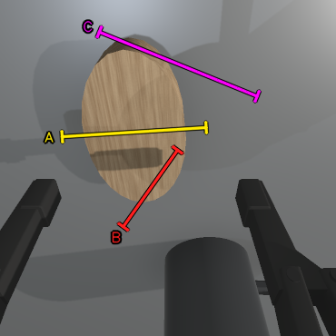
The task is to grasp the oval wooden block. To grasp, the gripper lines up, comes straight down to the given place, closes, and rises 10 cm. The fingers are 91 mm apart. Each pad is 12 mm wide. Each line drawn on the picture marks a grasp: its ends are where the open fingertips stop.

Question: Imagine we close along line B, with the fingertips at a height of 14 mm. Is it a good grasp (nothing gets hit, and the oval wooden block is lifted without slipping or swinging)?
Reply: No.
